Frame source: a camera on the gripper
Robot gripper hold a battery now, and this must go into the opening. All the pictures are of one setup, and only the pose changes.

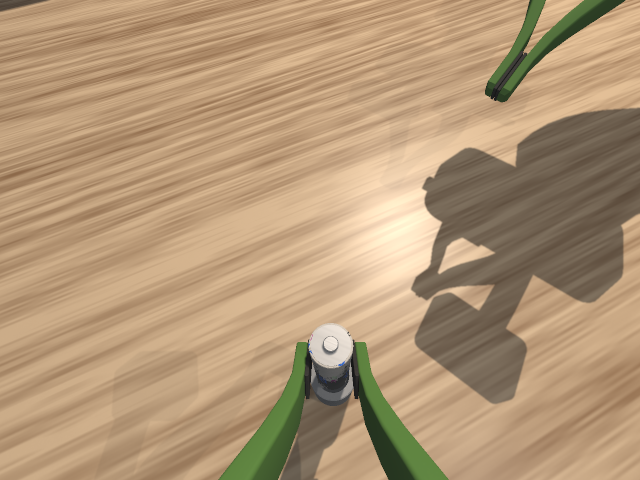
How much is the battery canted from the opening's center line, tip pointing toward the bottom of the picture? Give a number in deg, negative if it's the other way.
0.6
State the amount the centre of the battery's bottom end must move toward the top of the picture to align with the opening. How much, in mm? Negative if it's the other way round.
-0.2
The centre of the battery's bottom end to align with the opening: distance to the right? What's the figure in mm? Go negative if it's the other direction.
0.3

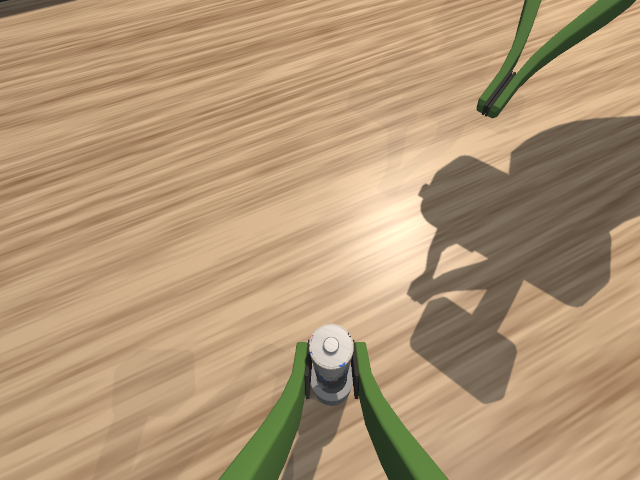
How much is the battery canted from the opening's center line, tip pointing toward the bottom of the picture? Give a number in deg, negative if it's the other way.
0.0
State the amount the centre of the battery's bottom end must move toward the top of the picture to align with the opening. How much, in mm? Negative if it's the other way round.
0.0
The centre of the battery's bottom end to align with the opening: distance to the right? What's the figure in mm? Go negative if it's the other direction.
0.0

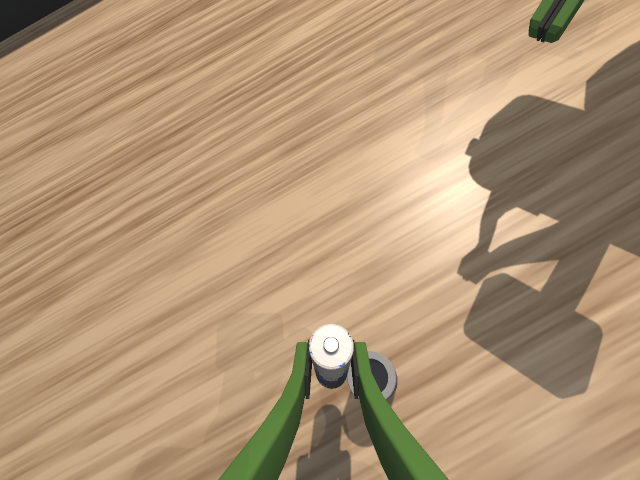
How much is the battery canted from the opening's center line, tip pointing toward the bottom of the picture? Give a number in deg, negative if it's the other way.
5.7
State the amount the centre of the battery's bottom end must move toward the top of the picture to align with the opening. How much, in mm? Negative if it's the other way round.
-2.1
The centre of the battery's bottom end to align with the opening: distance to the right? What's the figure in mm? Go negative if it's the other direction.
17.1

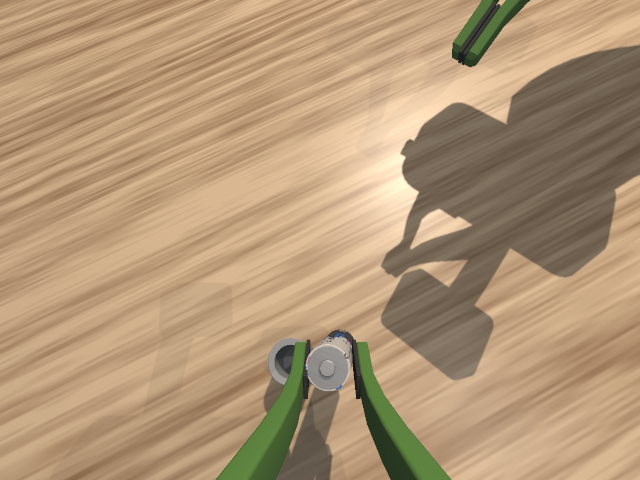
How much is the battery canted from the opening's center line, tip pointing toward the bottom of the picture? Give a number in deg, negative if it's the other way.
-10.7
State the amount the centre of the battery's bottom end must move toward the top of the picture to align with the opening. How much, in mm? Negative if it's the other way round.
-6.9
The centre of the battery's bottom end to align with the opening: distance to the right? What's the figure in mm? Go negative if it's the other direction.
-24.0

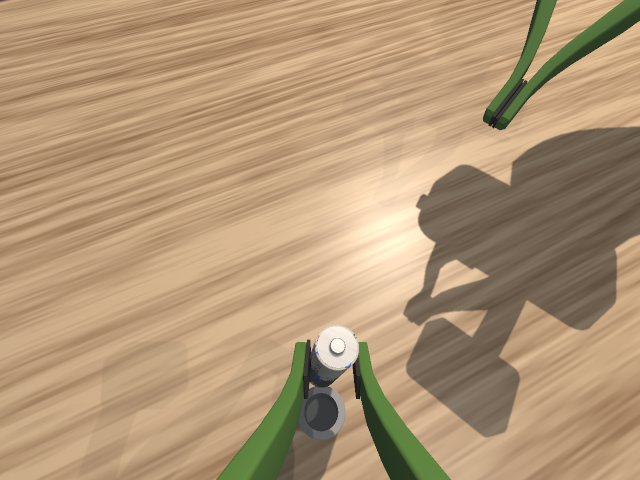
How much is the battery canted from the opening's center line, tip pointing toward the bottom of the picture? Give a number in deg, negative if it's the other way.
-0.7
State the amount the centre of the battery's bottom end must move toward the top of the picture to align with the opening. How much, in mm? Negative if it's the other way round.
-16.1
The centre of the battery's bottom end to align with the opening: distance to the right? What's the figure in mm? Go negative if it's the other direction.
-0.1

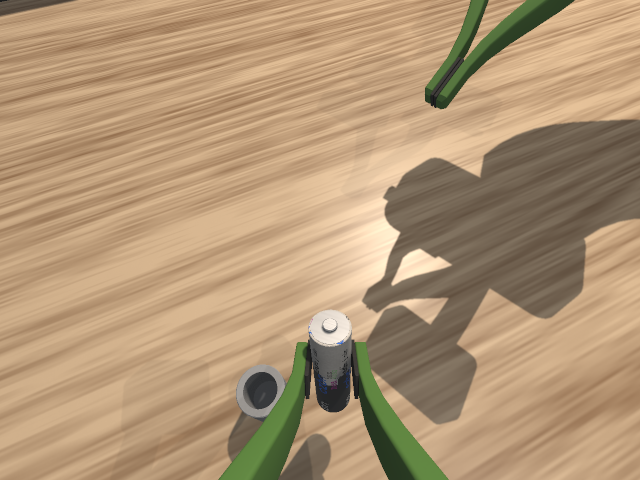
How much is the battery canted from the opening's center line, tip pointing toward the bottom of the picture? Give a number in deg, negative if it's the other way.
16.6
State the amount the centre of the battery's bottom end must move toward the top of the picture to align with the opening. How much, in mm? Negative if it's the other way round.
2.6
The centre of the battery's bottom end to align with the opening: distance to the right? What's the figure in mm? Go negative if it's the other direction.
-31.9
